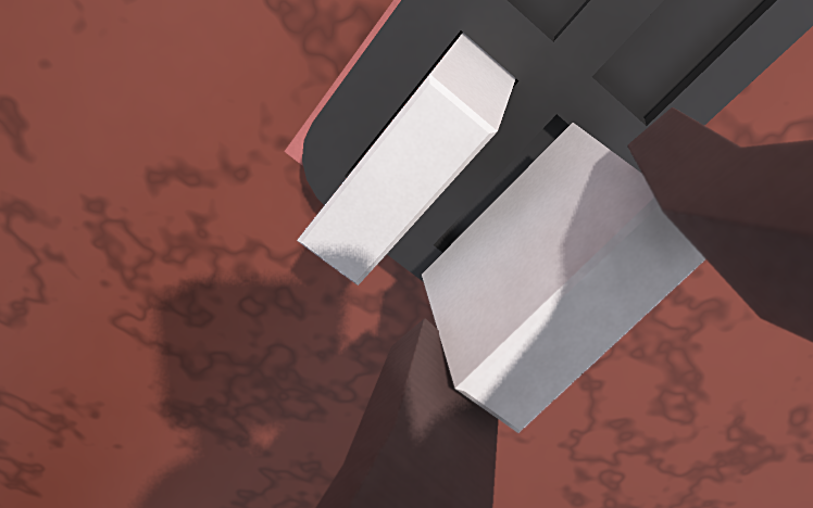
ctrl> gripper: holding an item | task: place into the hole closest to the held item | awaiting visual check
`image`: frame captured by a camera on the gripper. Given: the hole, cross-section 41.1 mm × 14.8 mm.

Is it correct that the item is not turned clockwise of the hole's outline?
No
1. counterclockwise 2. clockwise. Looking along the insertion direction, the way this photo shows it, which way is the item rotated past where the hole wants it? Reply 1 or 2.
2
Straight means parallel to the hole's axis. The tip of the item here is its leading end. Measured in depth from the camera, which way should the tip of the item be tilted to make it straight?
Toward the camera
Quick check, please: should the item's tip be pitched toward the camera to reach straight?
Yes
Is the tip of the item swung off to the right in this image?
No.
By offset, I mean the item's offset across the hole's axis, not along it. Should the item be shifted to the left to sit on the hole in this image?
Yes
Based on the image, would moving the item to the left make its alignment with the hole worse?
No
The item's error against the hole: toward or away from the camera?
Toward
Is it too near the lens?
Yes
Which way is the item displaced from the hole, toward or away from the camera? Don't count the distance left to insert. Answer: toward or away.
toward
